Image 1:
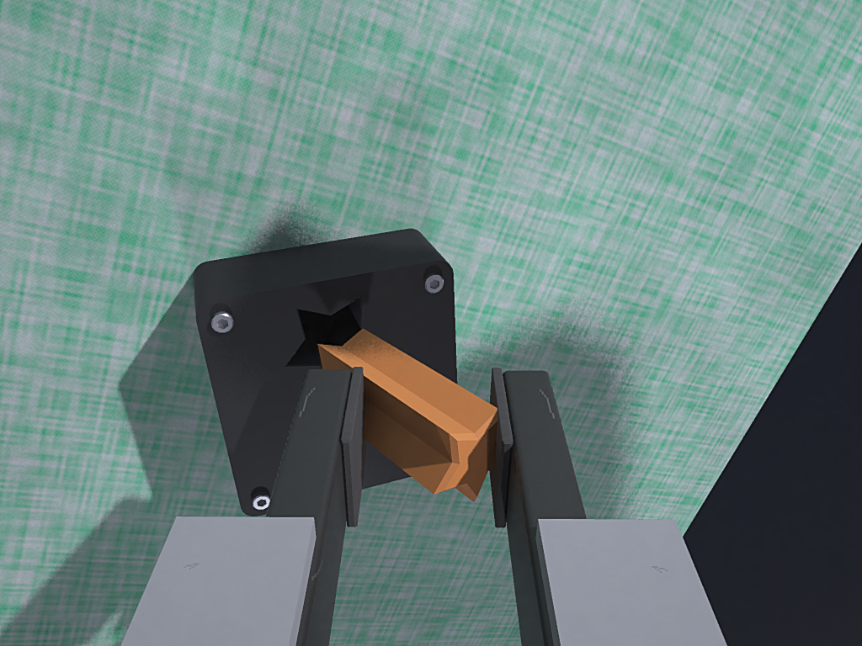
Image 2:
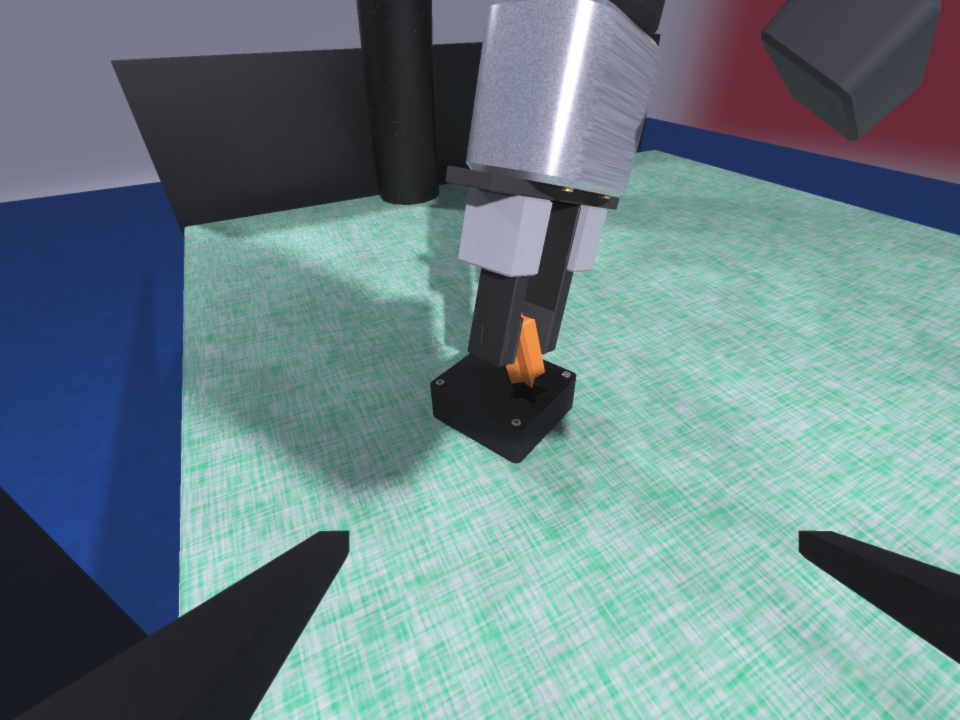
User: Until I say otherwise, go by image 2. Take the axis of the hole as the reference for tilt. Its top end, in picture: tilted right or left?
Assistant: left
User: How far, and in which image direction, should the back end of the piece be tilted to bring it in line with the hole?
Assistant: 9.6° to the right
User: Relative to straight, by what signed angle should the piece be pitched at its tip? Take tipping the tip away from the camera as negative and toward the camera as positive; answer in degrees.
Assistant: +18.3°
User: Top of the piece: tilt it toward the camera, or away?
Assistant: Away
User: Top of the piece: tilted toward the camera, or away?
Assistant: Toward
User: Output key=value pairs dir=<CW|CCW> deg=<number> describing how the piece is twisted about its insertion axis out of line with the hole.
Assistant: dir=CW deg=2.9
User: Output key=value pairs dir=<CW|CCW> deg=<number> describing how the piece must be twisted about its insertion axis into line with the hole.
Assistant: dir=CCW deg=2.9
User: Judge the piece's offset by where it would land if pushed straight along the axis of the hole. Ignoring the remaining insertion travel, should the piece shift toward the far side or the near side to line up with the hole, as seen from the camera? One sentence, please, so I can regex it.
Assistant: It should shift toward the near side.
